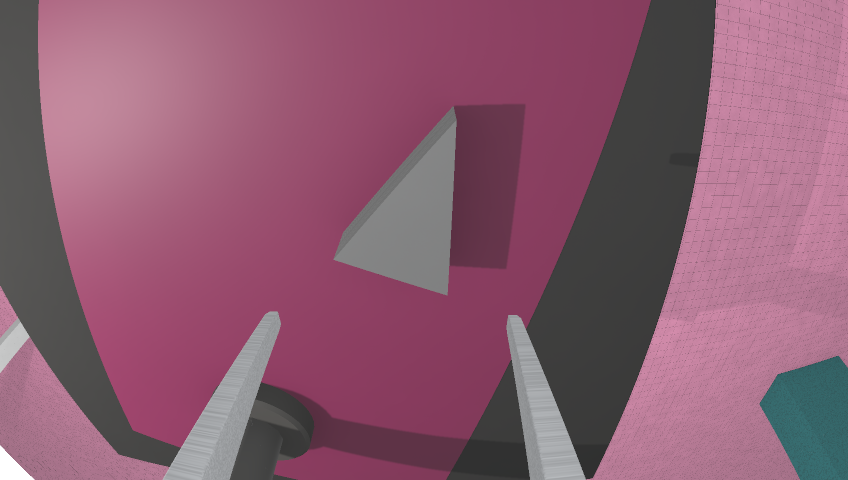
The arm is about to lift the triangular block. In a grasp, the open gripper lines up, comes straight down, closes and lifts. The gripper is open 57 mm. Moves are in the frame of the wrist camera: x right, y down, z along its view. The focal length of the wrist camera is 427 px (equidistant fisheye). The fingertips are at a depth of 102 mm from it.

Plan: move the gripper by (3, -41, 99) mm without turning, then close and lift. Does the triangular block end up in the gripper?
Yes

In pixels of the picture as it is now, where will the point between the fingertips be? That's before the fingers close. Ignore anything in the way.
(413, 196)

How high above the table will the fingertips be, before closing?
14 mm

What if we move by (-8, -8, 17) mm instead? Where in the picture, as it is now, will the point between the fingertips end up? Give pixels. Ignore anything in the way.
(366, 283)

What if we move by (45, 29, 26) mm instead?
(539, 391)

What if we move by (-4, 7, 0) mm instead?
(372, 350)
